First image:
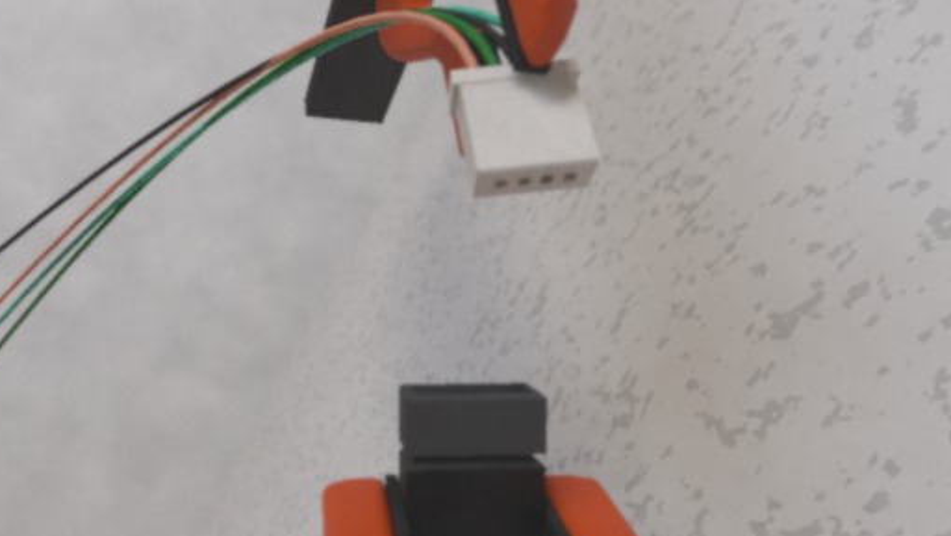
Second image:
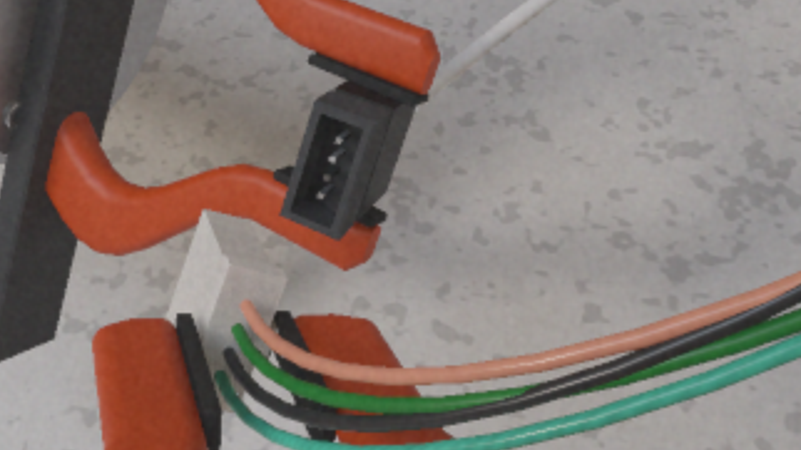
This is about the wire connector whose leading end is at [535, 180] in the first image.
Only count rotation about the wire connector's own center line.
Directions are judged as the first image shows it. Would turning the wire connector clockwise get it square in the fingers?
Yes
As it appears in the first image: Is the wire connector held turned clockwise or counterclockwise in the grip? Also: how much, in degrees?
Counterclockwise, 16 deg
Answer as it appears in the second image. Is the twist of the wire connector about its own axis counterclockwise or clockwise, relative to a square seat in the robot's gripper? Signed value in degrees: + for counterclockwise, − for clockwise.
-16
